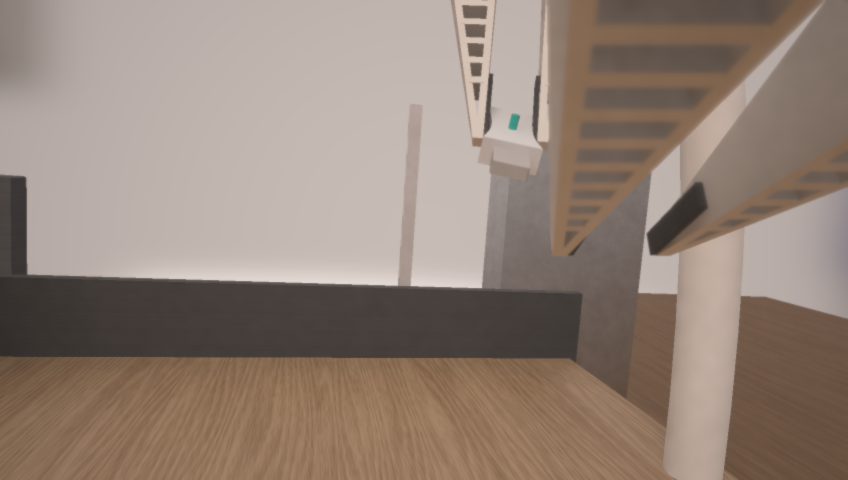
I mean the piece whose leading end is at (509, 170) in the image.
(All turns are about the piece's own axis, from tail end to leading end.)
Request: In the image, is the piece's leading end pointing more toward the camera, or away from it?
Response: Toward

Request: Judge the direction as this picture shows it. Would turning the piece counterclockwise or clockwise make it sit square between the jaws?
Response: Counterclockwise
